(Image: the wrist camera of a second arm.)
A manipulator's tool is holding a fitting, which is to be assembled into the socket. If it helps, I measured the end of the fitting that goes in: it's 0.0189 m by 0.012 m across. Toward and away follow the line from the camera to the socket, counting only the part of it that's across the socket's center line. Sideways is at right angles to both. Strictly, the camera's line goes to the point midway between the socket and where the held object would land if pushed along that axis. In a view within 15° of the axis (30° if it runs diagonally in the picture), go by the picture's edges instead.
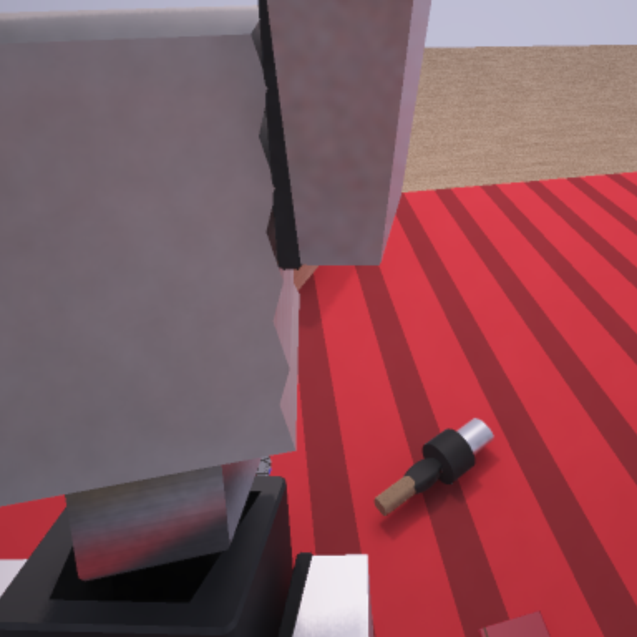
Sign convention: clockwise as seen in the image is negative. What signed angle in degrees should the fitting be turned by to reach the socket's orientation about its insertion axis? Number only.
-15.2
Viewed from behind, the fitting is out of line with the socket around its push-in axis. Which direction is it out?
Counterclockwise
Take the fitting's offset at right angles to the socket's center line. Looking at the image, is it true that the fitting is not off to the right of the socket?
No
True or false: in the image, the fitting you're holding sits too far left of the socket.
False
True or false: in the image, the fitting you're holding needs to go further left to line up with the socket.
True
